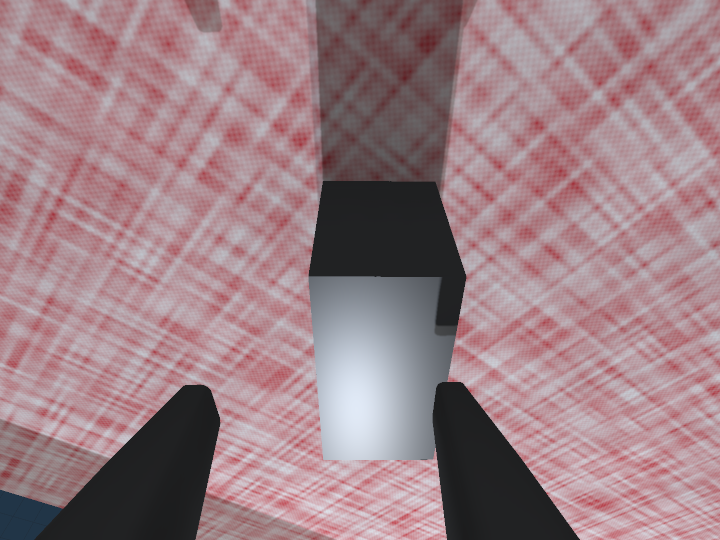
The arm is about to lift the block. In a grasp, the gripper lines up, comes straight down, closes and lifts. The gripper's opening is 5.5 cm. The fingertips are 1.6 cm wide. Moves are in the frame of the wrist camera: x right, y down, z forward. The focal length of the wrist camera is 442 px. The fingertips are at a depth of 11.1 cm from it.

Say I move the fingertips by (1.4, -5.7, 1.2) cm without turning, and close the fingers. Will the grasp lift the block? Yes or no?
Yes
